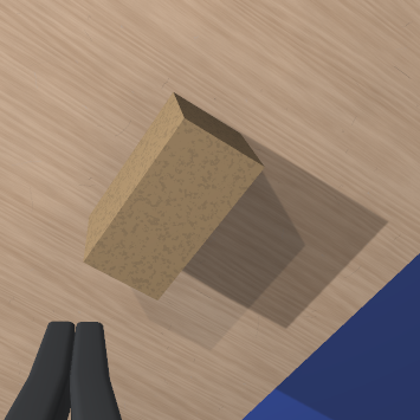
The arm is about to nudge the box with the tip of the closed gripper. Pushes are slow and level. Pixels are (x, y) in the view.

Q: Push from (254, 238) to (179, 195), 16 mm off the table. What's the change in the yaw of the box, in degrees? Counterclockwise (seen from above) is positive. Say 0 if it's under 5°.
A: 0
